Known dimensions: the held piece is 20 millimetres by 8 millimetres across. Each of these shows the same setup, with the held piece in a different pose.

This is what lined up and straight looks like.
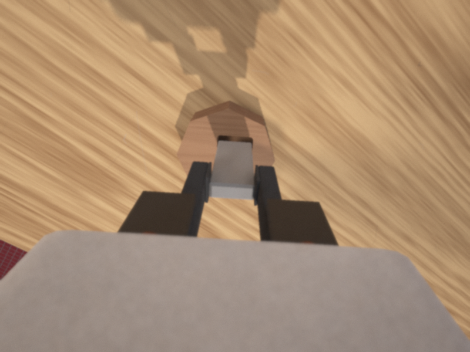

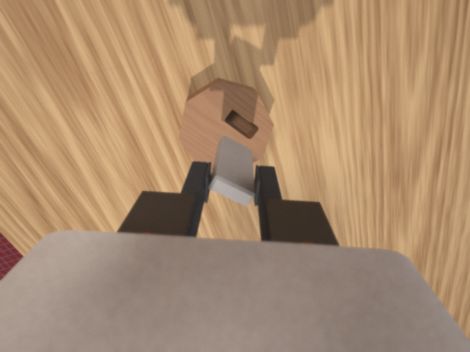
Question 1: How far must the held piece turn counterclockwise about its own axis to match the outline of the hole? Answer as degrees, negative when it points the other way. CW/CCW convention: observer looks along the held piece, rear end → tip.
-8.7
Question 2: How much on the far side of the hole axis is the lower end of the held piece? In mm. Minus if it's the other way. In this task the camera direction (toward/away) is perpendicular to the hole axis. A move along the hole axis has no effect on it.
7
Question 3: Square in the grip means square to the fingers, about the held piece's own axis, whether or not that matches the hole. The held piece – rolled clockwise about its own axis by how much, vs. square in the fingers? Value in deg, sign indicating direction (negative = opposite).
25.6
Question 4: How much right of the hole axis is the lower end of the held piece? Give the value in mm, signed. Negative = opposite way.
-9
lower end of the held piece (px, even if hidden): (234, 147)
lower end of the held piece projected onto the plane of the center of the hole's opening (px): (232, 137)

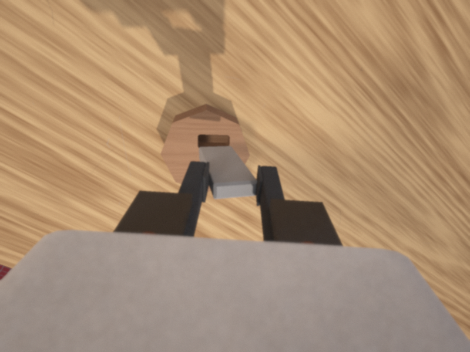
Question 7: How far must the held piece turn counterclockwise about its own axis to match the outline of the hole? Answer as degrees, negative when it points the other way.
0.0
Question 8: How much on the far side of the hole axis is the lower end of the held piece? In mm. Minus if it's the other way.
-3
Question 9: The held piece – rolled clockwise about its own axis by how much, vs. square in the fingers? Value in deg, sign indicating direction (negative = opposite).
-0.7
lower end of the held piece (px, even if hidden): (215, 152)
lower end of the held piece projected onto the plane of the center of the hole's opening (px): (213, 138)
